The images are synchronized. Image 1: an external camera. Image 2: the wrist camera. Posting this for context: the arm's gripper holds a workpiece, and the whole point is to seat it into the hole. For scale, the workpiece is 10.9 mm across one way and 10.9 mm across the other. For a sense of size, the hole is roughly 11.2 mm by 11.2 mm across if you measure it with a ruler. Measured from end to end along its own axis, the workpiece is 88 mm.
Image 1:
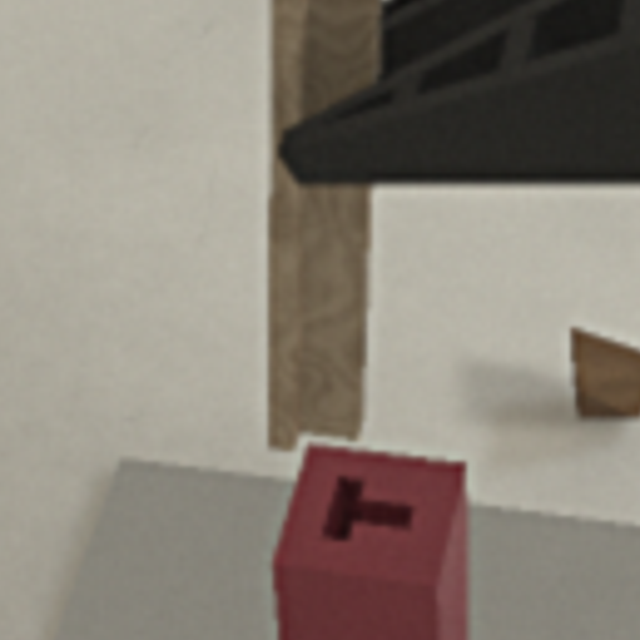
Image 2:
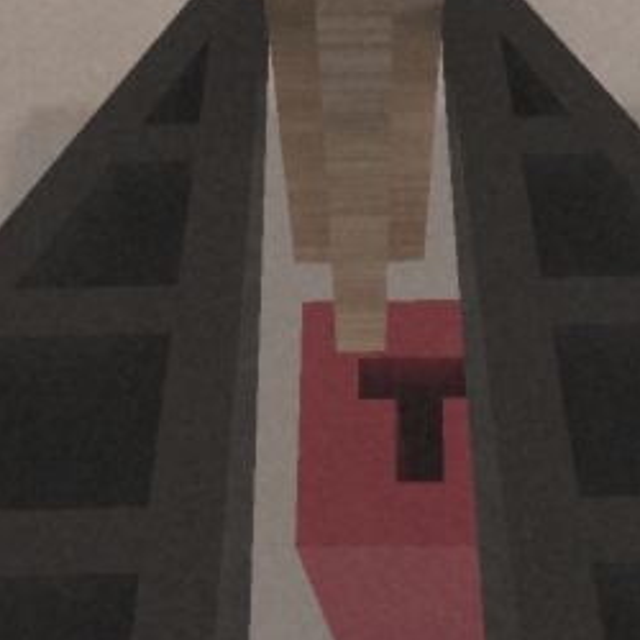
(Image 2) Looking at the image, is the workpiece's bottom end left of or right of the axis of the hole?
left

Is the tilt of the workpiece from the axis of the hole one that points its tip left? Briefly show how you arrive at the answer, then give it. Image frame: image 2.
Tip at (359, 287)
50 mm back along its center line: (355, 45)
If it were straight, that would be at (305, 7)
The difference has a component of 42.9 px right
At about 16.31 px/mm, that's 42.9 / 16.31 = 2.6 mm
Its rear end leans asin(2.6 / 50) = 3° that way, so its tip points left
Final answer: yes

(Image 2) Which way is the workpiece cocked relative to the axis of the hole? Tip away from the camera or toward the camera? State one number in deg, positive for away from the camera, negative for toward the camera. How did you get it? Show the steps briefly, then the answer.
If it were straight, the workpiece would be seen about 20° from end-on
It's seen about 17° from end-on
Its rear end leans 20 - 17 = 3° toward the camera, so its tip points away from the camera
Final answer: 3

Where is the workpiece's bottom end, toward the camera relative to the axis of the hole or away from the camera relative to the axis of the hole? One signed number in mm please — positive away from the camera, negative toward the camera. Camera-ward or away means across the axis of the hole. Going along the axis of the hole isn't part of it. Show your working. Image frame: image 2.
Image 2: tip at (359, 287), hole at (419, 418)
Image 1: tip at (318, 427), hole at (370, 512)
Let g be the gap along the axis, d the offset away from image 2's camera, and s the offset to the right in image 2
s ≈ -3.2 mm
In image 2 it looks 11.0 mm out along the axis: 0.28 g + 0.96 d + 0.03 s = 11.0
In image 1 it looks 11.0 mm out along the axis: 0.66 g + 0.05 d + 0.75 s = 11.0
Solving: g = 19.9 mm, d = 5.8 mm
Final answer: 5.8
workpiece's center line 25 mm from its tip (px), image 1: (322, 277)
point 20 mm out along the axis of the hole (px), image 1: (365, 408)
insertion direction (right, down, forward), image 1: [0.11, 0.68, 0.73]
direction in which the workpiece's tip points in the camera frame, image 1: [0.04, 0.72, 0.70]
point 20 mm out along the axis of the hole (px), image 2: (409, 348)
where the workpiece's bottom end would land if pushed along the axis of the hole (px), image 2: (374, 361)
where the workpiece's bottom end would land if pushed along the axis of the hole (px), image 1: (325, 530)
